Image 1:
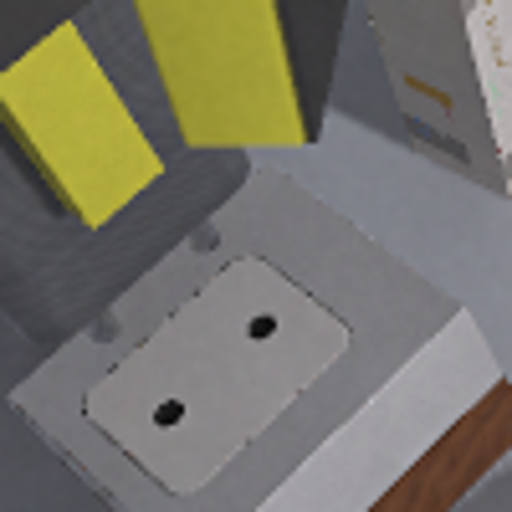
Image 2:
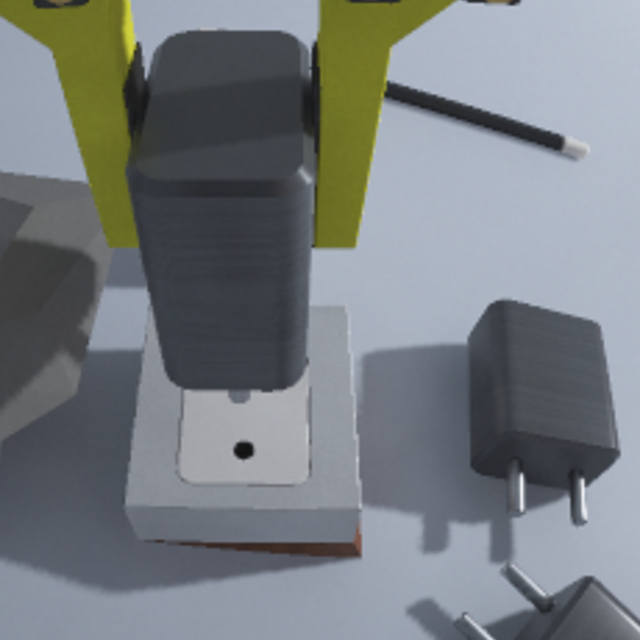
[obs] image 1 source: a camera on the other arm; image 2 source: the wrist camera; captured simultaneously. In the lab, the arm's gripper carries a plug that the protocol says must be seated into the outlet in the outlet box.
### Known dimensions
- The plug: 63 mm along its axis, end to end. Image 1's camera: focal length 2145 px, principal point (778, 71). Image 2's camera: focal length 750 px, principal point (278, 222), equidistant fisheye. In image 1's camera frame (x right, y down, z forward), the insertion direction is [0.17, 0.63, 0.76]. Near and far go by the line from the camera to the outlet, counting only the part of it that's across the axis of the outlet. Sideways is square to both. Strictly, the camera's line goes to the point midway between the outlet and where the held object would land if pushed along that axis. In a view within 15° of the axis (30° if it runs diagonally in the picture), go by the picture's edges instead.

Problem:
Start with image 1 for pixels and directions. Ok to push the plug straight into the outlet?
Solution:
Yes. It's lined up and straight, so push it straight in.
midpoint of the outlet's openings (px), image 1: (215, 369)
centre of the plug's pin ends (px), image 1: (158, 288)
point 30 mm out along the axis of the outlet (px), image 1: (138, 261)
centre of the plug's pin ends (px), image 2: (241, 355)
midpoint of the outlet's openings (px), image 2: (245, 413)
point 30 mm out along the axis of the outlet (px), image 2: (239, 335)
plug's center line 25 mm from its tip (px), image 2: (235, 274)
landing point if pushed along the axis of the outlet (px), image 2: (245, 412)
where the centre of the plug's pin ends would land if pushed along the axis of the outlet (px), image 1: (216, 369)
